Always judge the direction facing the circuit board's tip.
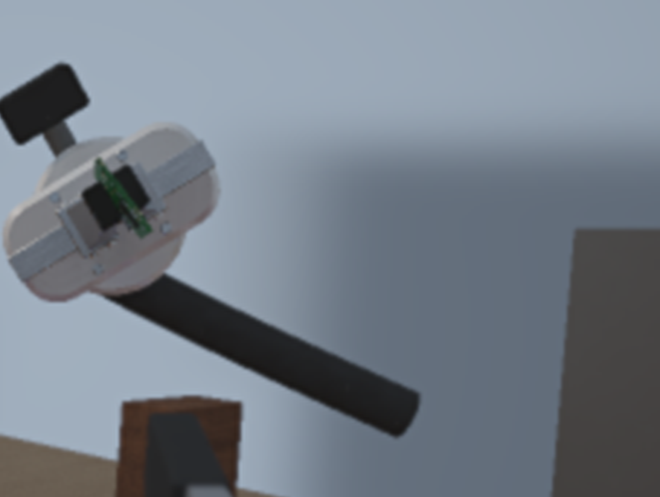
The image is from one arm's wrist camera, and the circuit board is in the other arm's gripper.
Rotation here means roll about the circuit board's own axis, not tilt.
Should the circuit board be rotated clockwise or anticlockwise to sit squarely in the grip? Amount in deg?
6° clockwise
